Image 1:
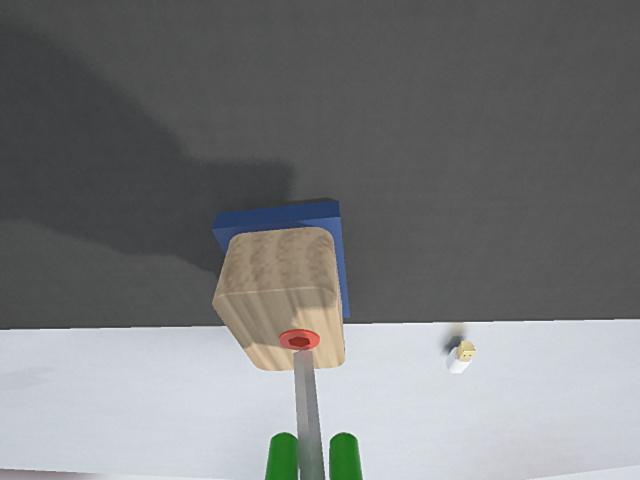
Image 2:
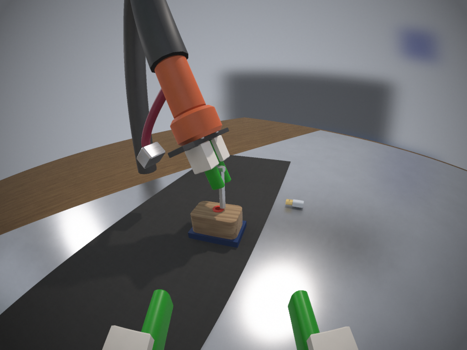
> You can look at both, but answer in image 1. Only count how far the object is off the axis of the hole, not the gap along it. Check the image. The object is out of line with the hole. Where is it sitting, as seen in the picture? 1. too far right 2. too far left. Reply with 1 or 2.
1
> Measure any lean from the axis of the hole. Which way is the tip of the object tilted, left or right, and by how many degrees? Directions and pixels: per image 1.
Left, 6 degrees
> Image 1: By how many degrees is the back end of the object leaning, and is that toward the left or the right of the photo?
6°, toward the right.
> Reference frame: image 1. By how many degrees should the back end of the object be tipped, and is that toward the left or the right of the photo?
6°, toward the left.
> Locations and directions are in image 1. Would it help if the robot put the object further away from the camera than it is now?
No
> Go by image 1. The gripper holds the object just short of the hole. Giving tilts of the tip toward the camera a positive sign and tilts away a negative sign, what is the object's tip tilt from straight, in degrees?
-3°
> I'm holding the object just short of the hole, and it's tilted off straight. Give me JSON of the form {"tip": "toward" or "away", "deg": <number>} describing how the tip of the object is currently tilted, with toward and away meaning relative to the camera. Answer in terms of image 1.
{"tip": "away", "deg": 3}
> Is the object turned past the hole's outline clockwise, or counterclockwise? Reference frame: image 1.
clockwise
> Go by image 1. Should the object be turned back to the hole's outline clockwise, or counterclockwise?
counterclockwise
